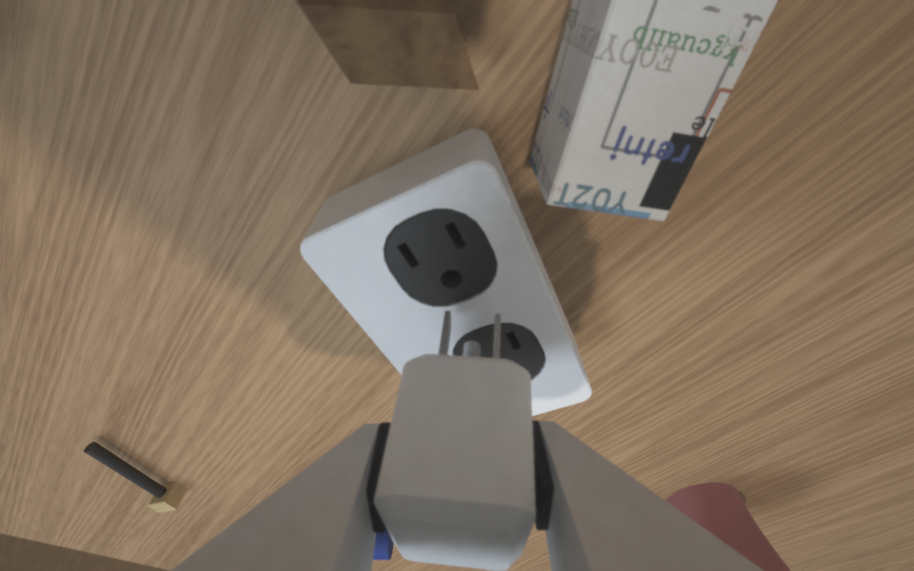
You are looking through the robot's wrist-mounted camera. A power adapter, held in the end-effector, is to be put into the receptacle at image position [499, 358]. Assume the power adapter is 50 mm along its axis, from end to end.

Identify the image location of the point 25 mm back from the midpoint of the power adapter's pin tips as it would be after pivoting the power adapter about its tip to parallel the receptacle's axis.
[476, 410]
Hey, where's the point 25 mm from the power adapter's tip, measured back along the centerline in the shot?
[465, 418]
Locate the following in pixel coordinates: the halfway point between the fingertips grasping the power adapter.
[459, 440]
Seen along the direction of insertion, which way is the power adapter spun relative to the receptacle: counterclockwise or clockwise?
It's spun clockwise.
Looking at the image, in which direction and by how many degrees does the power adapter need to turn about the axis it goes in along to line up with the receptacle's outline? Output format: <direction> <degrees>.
counterclockwise 25
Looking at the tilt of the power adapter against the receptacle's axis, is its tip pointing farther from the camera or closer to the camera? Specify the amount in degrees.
8° closer
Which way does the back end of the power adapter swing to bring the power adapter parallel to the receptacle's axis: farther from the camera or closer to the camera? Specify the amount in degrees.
8° closer
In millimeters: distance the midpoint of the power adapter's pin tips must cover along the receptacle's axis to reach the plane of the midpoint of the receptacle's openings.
4.0 mm
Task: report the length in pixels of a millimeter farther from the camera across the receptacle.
2.3
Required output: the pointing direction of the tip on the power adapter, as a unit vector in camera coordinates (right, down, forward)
[0.10, -0.71, 0.70]
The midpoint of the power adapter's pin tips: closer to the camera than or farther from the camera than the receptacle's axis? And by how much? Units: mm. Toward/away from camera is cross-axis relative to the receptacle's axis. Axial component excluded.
15.8 mm closer
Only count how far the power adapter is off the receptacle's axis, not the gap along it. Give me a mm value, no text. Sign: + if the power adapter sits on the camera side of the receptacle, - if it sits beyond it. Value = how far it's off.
15.8
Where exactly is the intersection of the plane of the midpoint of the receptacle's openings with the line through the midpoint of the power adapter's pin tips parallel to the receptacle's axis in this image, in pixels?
[472, 321]
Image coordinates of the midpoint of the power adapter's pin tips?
[472, 331]
